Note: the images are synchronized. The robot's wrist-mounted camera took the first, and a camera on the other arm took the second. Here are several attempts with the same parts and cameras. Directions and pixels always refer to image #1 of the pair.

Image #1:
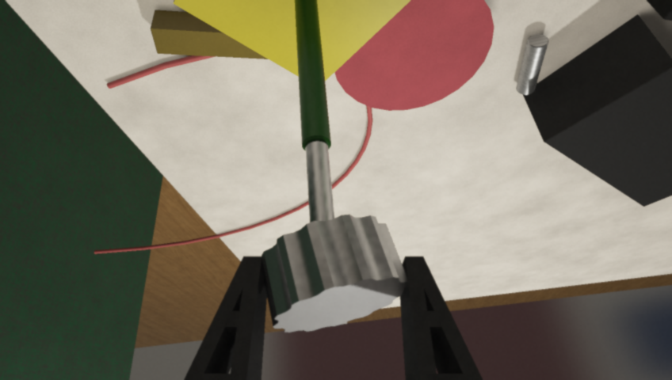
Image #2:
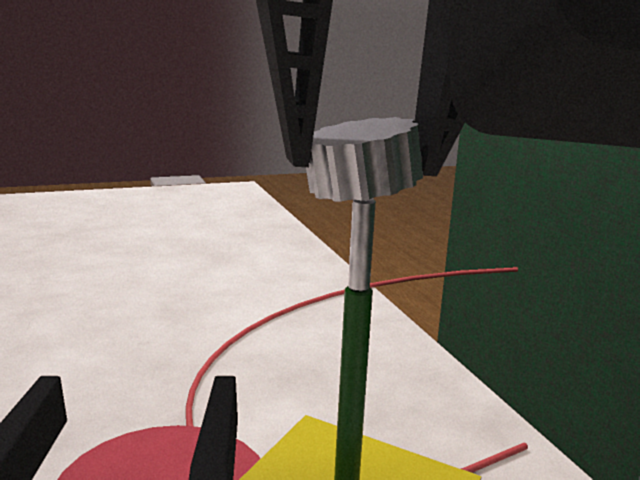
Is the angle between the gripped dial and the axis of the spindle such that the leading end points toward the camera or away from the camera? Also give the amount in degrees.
1° toward
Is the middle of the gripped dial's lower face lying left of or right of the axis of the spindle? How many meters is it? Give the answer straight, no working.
0.0003 m right
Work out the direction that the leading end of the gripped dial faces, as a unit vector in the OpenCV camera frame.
[-0.27, -0.83, 0.49]

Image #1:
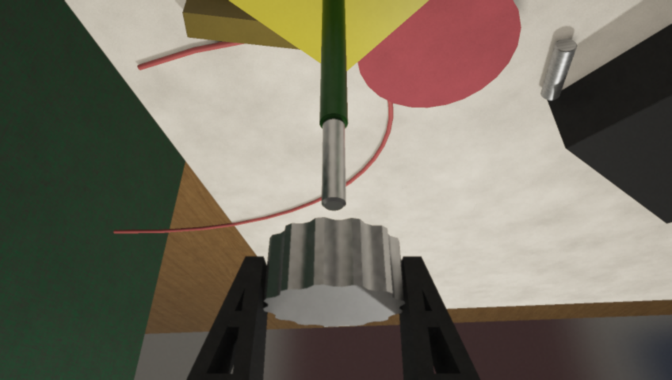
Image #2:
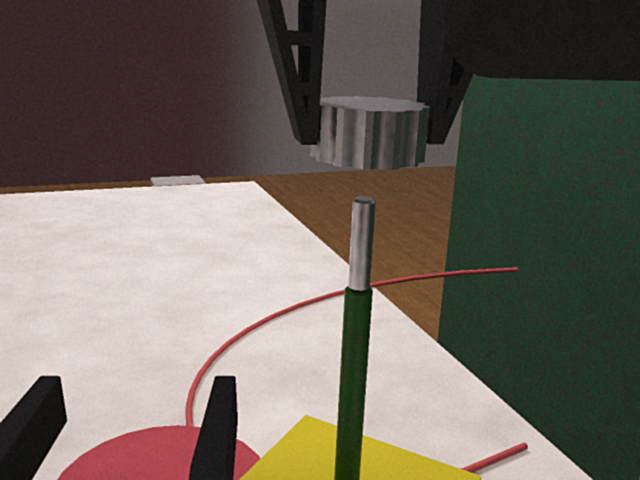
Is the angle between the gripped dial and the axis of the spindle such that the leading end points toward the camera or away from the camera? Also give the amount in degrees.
0°
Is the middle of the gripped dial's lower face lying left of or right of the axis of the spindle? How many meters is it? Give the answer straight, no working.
0.0000 m
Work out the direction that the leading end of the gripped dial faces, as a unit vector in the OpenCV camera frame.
[0.00, -0.85, 0.52]

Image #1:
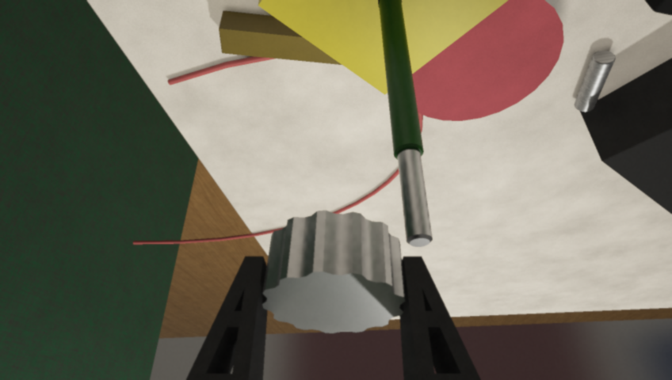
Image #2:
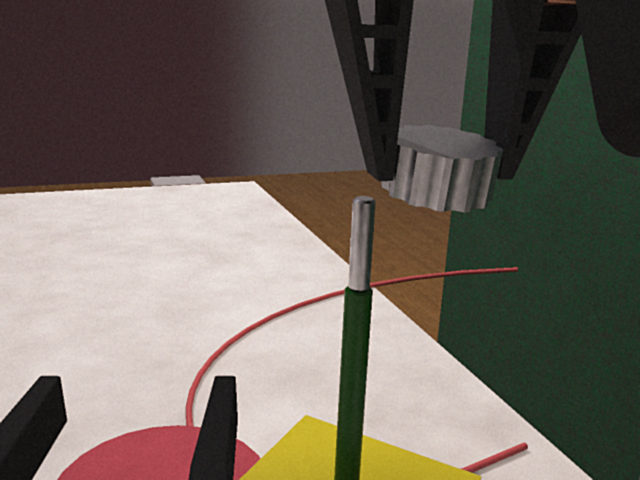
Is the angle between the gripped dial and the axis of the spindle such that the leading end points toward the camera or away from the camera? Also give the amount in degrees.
7° away
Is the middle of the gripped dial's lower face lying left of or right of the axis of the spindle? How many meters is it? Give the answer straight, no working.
0.0206 m left
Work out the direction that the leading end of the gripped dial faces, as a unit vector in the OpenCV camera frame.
[0.03, -0.78, 0.63]

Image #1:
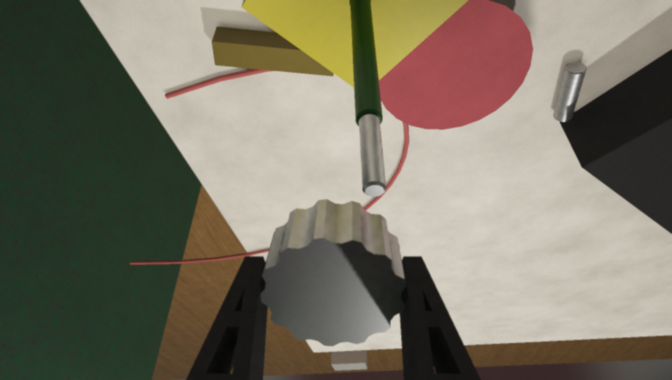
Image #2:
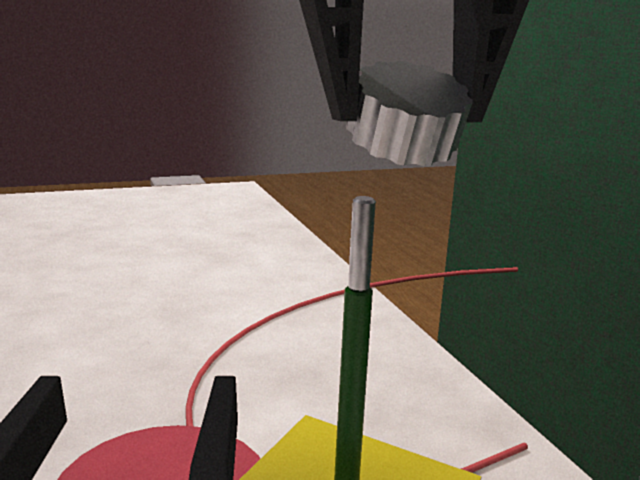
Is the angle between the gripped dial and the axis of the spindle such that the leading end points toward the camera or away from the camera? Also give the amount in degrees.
22° away
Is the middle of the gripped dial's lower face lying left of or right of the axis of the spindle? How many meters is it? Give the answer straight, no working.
0.0106 m left
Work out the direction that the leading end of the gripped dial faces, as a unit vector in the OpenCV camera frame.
[0.03, -0.51, 0.86]
